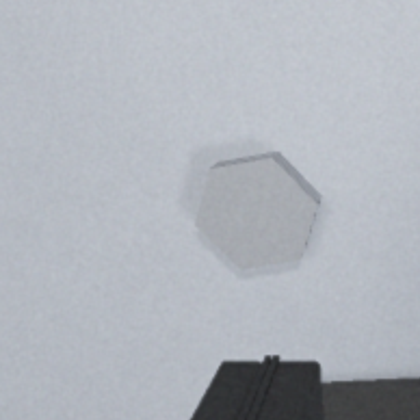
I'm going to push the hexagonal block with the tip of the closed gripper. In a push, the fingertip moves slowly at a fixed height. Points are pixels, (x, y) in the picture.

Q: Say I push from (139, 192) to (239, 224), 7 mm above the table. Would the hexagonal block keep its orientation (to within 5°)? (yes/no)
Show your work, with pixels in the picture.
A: In the picture, it goes mostly right.
The center of mass is at (259, 211).
The push's line passes below the center of mass.
Pushing right, below the center of mass, turns it counterclockwise.
Answer: no
